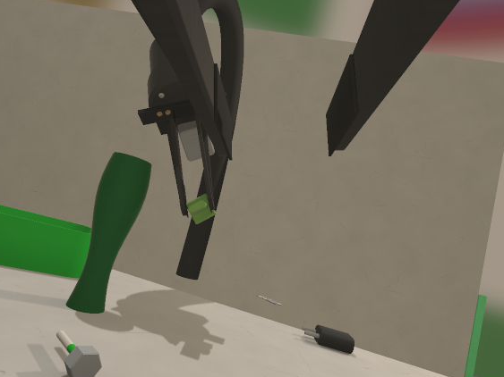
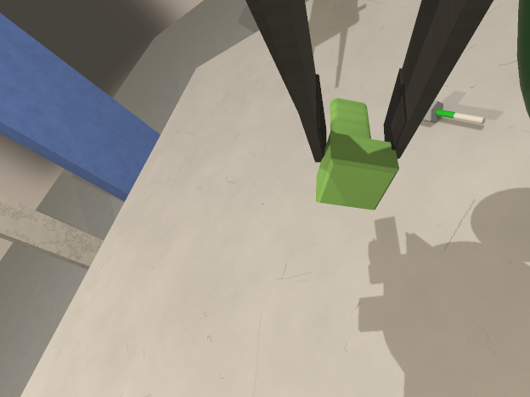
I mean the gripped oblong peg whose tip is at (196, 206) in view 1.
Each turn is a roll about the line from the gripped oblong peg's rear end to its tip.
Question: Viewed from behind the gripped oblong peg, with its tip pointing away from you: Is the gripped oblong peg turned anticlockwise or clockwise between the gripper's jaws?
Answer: clockwise
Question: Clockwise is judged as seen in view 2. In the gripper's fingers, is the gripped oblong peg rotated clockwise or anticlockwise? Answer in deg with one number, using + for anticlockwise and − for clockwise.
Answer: -17
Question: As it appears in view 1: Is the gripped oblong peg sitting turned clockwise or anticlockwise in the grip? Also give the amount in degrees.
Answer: 17 deg anticlockwise
